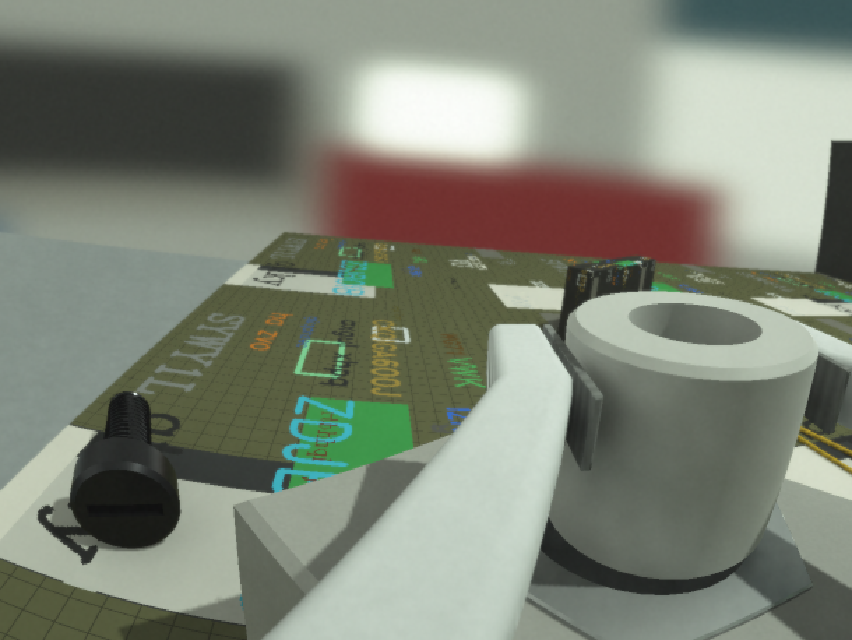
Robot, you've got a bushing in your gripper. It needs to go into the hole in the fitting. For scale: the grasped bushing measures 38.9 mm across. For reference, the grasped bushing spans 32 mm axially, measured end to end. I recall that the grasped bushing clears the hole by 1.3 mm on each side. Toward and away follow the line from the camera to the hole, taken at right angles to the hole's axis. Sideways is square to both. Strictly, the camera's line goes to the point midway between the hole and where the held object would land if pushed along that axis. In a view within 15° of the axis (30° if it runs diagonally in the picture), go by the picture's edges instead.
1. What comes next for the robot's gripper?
Swing the bushing's upper end 3 degrees to the right and 3 degrees away from the viewer, pivoting on its bottom. Move the bushing 2.9 mm to the left and 2.0 mm toward the viewer. Then push it straight in.
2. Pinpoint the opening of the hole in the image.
[636, 510]
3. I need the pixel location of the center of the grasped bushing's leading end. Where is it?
[657, 501]
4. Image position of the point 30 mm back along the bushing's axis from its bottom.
[693, 334]
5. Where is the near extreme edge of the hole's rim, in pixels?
[605, 586]
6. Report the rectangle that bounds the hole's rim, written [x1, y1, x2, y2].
[515, 450, 750, 595]
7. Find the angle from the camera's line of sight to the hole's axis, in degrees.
57 degrees
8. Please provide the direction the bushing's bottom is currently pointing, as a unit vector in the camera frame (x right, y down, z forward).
[-0.02, 0.99, 0.13]
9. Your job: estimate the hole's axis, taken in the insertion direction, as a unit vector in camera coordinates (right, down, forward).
[-0.09, 0.99, 0.12]
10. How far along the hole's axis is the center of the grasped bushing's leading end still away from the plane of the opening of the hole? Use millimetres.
1.6 mm
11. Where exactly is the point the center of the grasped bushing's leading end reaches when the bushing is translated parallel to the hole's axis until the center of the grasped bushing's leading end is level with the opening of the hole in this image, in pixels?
[655, 508]
